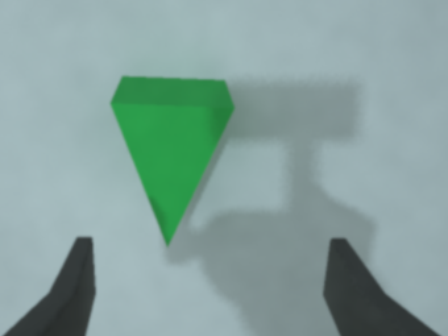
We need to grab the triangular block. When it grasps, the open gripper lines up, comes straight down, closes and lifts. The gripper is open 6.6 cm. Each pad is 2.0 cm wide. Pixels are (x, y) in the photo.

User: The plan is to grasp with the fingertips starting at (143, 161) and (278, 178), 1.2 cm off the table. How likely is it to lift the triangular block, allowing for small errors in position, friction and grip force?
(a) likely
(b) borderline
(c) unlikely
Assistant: b
